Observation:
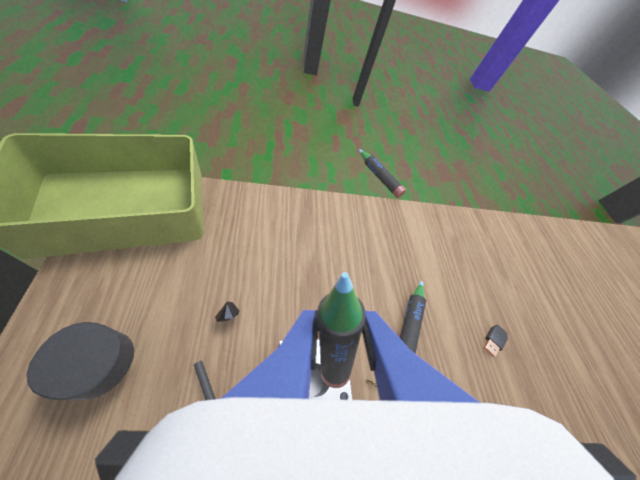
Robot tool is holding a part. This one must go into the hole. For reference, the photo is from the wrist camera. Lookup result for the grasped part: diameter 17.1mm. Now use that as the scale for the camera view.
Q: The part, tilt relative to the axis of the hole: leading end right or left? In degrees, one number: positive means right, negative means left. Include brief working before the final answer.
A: Leading end at (335,372)
50 mm back along its center line: (338,338)
If it were straight, that would be at (367,363)
The difference has a component of 25.4 px left
At about 2.28 px/mm, that's 25.4 / 2.28 = 11.1 mm
Its back end leans asin(11.1 / 50) = 13° that way, so its leading end points right
Answer: 13
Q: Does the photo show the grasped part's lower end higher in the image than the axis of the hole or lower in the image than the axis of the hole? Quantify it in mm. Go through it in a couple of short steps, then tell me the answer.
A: Leading end at (335,372), hole at (316,379)
Gap along the axis ≈ 41.1 mm
Pushed straight in, it lands at (320,376)
Its miss has a component of 3.1 px up in the image
Scale that way ≈ 1.61 px/mm
Offset = 3.1 / 1.61 = 1.9 mm
Answer: 1.9 mm higher
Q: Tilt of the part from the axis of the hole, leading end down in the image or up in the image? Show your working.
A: Leading end at (335,372)
50 mm back along its center line: (338,338)
If it were straight, that would be at (367,363)
The difference has a component of 24.3 px up in the image
At about 2.59 px/mm, that's 24.3 / 2.59 = 9.4 mm
Its back end leans asin(9.4 / 50) = 11° that way, so its leading end points down in the image
Answer: Down
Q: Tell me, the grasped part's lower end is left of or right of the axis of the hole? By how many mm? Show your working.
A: Leading end at (335,372), hole at (316,379)
Gap along the axis ≈ 41.1 mm
Pushed straight in, it lands at (320,376)
Its miss has a component of 4.2 px right
Scale that way ≈ 1.38 px/mm
Offset = 4.2 / 1.38 = 3.0 mm
Answer: 3.0 mm right
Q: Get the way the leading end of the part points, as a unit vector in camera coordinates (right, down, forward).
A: [0.02, 0.68, 0.74]
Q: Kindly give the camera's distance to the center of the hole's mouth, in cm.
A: 20.2 cm
